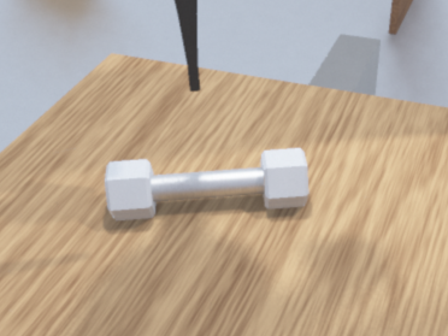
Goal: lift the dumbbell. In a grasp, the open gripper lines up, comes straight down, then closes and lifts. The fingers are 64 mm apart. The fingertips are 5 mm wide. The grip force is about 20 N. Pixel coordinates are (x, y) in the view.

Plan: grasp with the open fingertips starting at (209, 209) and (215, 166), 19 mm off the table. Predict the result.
It's held firmly, and lifts cleanly.
